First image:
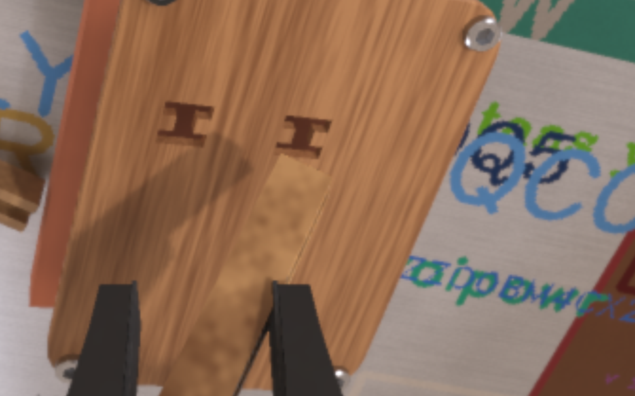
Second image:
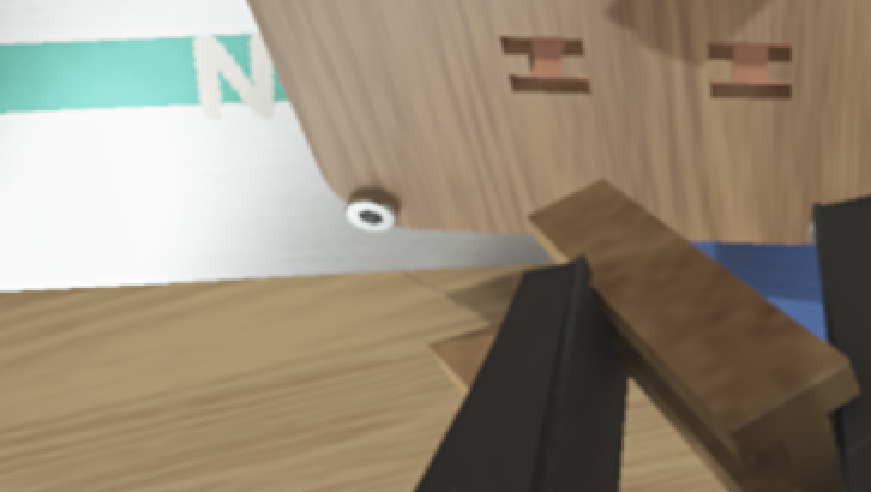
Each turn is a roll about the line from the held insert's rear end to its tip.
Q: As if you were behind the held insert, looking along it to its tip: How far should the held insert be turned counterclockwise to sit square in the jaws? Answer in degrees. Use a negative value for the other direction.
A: -4
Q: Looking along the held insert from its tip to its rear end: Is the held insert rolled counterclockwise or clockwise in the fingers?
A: Clockwise
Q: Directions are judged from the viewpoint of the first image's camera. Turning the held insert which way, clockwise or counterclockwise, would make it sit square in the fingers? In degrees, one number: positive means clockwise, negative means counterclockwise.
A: 4
